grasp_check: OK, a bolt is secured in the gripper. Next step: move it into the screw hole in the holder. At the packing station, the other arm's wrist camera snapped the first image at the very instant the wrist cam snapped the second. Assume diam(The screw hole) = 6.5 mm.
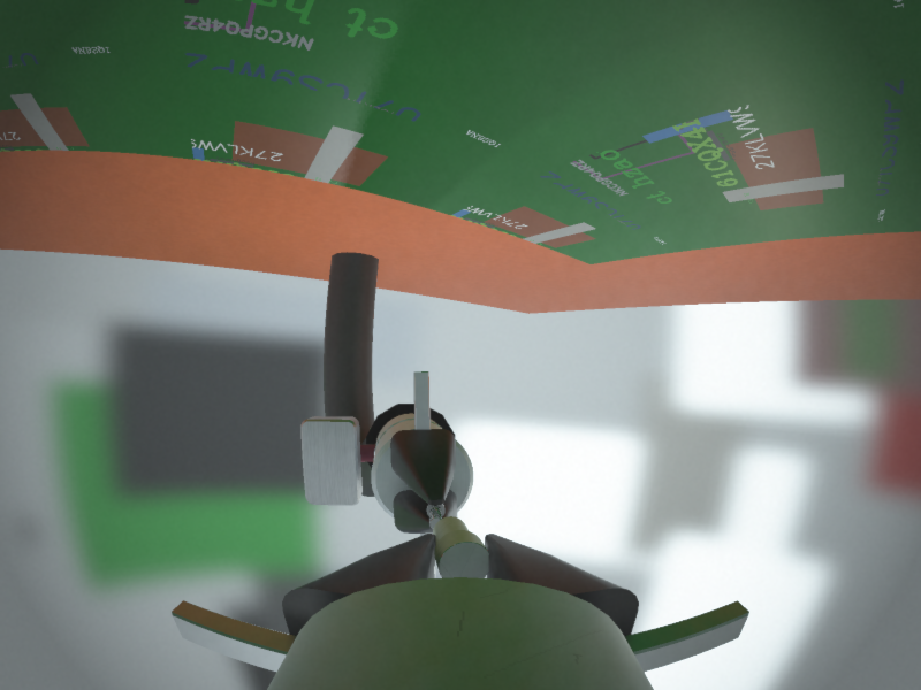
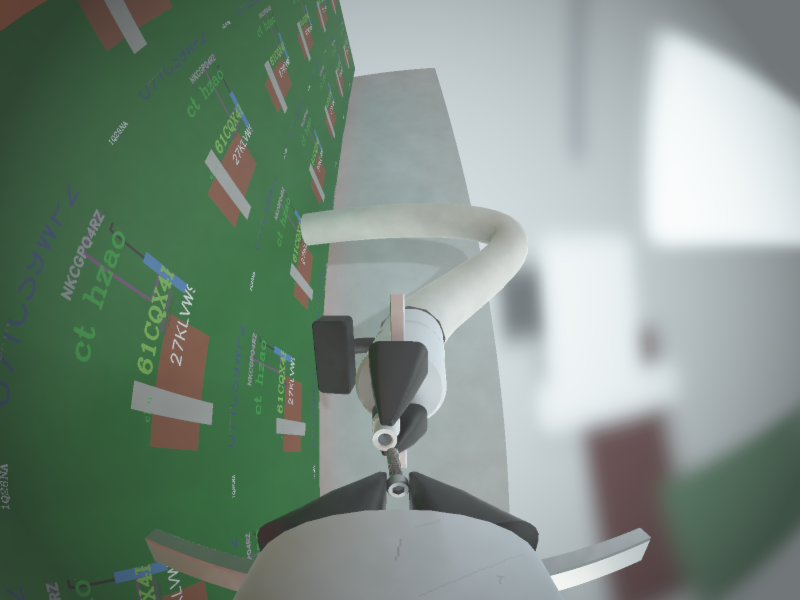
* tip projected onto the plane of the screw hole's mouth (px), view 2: [392, 435]
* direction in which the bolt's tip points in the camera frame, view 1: [0.07, -0.21, -0.98]
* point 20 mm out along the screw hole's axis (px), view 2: [382, 459]
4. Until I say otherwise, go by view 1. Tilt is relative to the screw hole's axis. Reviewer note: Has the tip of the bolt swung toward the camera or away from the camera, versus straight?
The tip has swung 8° toward the camera.
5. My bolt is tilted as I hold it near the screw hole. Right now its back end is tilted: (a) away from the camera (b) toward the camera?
a
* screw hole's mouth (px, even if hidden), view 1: [450, 532]
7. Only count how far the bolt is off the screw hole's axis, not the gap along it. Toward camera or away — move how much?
2.8 mm toward the camera.
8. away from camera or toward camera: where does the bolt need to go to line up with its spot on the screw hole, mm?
toward camera, 2.8 mm
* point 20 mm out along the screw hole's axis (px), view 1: [441, 512]
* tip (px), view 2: [392, 452]
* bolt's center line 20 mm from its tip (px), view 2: [397, 482]
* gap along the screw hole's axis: 17.6 mm
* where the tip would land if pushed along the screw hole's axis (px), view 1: [443, 542]
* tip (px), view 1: [436, 523]
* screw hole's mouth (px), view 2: [384, 440]
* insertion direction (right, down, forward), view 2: [-0.01, 0.02, 1.00]
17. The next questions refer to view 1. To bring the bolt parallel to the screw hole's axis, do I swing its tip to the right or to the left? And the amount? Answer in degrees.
right, 5°
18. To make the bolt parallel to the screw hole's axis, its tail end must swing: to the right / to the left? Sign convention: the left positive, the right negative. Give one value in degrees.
5
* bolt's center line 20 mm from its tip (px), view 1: [435, 511]
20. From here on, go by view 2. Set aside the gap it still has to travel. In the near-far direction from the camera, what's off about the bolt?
It's too near the camera.
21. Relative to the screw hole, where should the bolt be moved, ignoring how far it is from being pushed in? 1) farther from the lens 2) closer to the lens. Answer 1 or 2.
1
